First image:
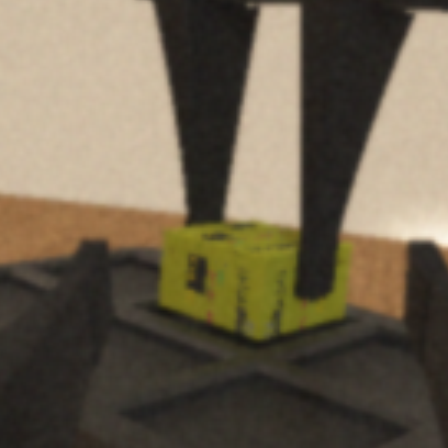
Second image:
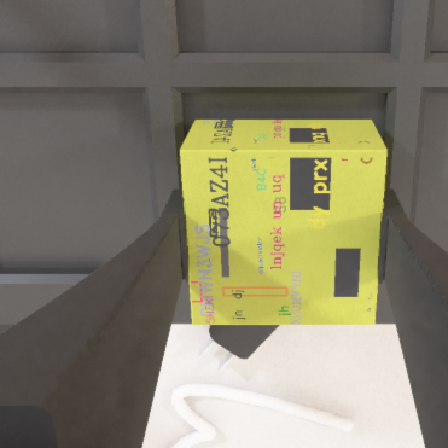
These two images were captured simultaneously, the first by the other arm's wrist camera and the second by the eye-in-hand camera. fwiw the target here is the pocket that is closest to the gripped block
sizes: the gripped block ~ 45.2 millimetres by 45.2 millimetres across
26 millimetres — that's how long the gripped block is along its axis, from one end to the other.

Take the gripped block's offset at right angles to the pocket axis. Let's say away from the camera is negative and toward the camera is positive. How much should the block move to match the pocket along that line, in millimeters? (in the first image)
+1.7 mm

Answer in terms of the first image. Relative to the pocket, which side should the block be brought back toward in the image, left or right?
Left

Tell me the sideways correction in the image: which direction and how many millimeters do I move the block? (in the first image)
Left, 1.8 mm
